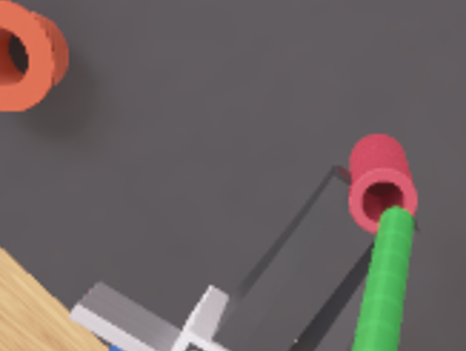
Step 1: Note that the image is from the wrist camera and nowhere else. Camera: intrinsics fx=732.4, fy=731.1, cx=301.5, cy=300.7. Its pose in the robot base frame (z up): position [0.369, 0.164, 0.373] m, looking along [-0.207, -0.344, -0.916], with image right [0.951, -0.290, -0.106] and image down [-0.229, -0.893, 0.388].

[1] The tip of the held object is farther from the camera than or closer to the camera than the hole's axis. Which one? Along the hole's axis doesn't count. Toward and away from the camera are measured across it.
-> Farther

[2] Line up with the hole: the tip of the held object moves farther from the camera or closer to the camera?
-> Closer

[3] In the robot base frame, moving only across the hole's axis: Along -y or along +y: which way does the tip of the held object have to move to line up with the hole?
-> +y

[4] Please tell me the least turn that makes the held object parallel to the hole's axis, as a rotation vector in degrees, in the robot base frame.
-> [-9, 10, 1]

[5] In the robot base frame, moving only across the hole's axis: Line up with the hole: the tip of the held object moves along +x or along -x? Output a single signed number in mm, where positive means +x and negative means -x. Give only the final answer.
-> -2.6

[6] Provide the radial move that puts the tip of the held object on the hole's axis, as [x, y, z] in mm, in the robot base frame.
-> [-2.6, 3.4, 0.2]

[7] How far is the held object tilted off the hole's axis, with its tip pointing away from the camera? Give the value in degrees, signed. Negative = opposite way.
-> -10.4

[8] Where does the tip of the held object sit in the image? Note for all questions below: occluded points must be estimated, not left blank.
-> (396, 222)

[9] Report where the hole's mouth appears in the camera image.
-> (383, 202)

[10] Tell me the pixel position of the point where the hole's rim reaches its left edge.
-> (361, 206)

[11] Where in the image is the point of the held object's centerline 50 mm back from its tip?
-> (378, 329)

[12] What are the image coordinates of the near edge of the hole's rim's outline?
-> (379, 181)

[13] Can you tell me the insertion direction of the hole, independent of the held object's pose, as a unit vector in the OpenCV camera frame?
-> [0.06, -0.40, 0.92]

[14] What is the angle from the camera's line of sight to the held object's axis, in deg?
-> 29.3°

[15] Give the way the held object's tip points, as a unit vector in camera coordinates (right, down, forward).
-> [0.19, -0.57, 0.80]

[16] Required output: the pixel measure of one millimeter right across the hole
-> 3.4

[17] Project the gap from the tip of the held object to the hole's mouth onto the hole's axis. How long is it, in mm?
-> Hard to tell at this size: about 6 to 29 mm. A closer look would settle it.

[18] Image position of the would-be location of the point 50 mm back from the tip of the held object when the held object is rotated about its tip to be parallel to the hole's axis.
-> (409, 291)

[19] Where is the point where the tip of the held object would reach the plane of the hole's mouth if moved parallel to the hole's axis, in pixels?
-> (394, 210)
